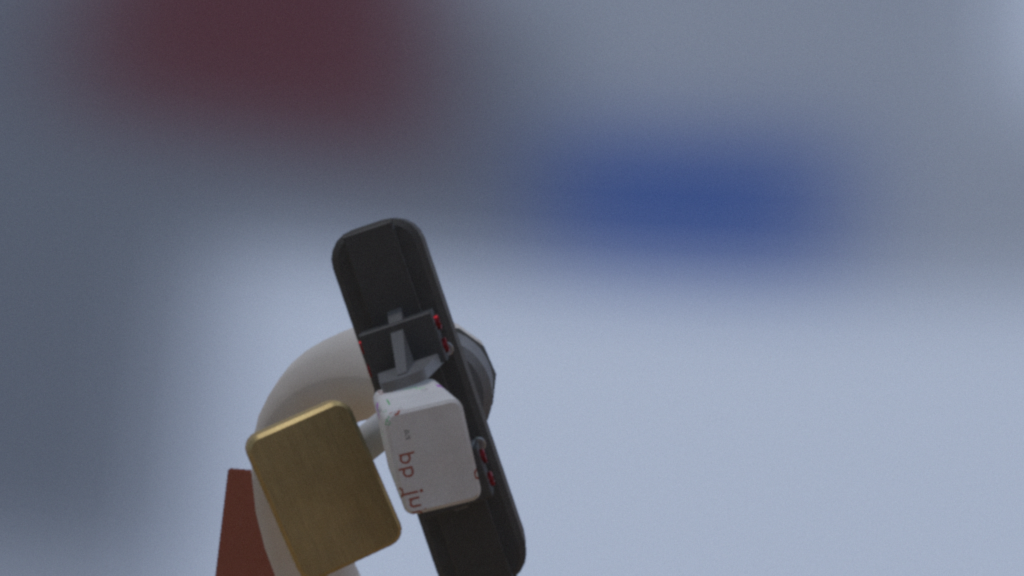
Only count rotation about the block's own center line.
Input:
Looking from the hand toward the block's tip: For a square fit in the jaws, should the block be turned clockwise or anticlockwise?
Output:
clockwise
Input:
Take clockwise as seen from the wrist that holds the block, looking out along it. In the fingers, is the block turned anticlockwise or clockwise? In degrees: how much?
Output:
6° anticlockwise
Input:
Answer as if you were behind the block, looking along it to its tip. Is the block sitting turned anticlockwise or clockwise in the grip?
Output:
anticlockwise
